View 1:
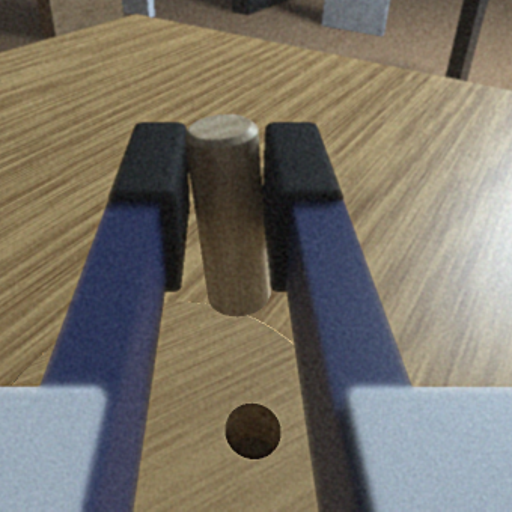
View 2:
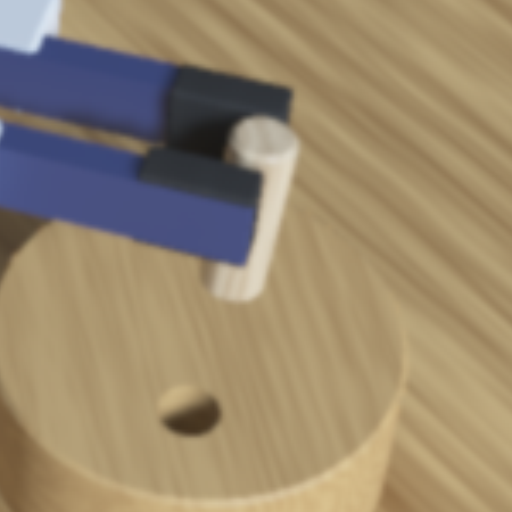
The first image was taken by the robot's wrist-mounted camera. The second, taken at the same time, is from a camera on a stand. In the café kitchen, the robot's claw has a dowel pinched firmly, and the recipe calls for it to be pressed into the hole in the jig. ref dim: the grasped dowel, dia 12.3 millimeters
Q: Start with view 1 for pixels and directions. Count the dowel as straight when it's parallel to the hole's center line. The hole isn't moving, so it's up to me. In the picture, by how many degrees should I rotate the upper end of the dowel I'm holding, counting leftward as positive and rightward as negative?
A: -6°
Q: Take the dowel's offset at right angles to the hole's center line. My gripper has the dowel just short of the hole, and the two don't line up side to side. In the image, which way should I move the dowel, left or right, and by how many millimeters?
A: Right, 3.8 mm
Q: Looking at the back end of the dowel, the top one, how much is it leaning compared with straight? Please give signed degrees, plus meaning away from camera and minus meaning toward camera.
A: +3°
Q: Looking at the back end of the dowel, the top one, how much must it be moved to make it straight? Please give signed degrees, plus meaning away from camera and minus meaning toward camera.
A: -3°
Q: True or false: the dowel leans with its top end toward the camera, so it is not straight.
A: False
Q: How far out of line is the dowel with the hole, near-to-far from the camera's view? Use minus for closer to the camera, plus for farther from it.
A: +4.1 mm
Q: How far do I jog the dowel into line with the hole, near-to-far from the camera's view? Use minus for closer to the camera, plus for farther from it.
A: -4.1 mm
